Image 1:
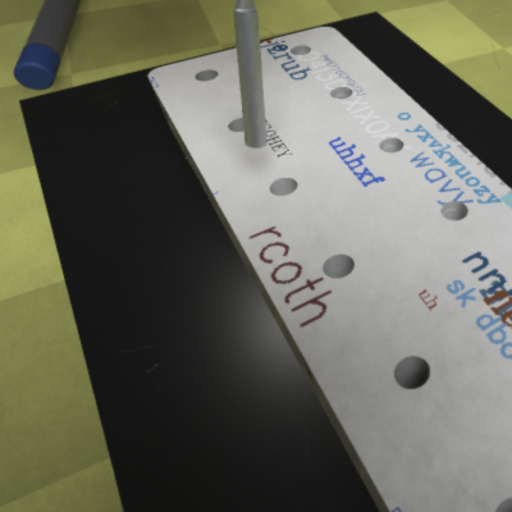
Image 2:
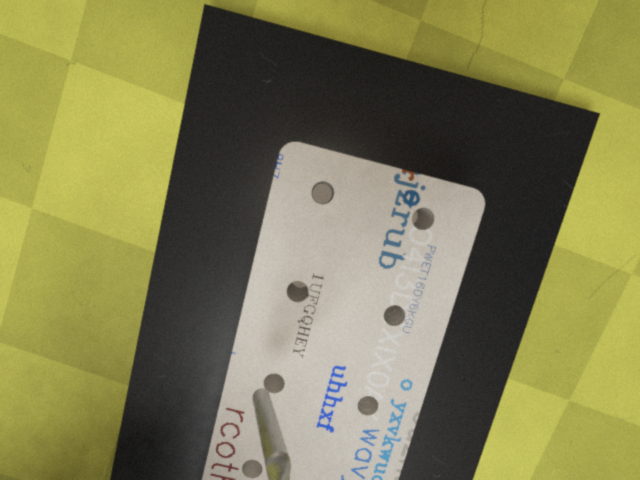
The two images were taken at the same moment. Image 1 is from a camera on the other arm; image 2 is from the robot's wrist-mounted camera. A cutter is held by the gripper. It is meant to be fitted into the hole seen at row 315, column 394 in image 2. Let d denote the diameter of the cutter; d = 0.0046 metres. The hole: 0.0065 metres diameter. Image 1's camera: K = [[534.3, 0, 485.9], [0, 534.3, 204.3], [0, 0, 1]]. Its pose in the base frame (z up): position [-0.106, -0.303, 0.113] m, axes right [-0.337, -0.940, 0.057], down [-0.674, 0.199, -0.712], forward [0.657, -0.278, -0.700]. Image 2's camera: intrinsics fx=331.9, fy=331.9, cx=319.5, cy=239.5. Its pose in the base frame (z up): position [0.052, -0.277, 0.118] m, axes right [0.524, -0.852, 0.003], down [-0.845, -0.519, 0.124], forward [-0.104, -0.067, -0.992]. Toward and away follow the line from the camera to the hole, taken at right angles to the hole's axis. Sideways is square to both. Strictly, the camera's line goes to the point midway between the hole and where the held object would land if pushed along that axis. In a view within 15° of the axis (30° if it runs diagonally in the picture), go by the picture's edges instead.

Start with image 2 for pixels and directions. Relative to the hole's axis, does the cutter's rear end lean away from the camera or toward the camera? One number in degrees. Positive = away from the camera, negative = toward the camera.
-7

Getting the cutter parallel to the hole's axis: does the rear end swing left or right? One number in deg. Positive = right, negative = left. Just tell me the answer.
-17

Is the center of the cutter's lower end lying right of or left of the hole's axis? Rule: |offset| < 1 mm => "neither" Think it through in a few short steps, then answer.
Leading end at [260, 396], hole at [394, 315]
Gap along the axis ≈ 11.8 mm
Pushed straight in, it lands at [267, 372]
Its miss has a component of 131.0 px left
Scale that way ≈ 3.36 px/mm
Offset = 131.0 / 3.36 = 39.0 mm
Answer: Left

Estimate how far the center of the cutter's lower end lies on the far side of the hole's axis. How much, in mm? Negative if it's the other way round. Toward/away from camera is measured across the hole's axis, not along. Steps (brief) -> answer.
Image 2: leading end at [260, 396], hole at [394, 315]
Image 1: leading end at [256, 145], hole at [341, 92]
Let g be the gap along the axis, d the offset away from image 2's camera, and s the offset to the right in image 2
s ≈ -39.0 mm
In image 2 it looks -0.4 mm out along the axis: 0.4 g + 0.81 d + 0.44 s = -0.4
In image 1 it looks -9.6 mm out along the axis: 0.84 g - 0.41 d + 0.35 s = -9.6
Solving: g = 12.0 mm, d = 14.8 mm
Answer: +14.8
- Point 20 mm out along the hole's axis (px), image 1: [331, 29]
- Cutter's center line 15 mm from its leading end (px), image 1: [251, 79]
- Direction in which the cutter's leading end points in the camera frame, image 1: [-0.12, 0.89, 0.45]
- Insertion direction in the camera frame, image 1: [-0.06, 0.71, 0.70]
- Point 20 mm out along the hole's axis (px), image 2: [413, 345]
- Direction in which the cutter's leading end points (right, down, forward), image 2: [-0.28, 0.02, 0.96]
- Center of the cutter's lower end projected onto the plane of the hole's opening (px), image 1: [268, 184]

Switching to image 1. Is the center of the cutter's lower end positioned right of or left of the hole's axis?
Left

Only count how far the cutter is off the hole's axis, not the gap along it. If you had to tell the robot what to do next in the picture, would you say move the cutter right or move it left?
I'd say move it right.
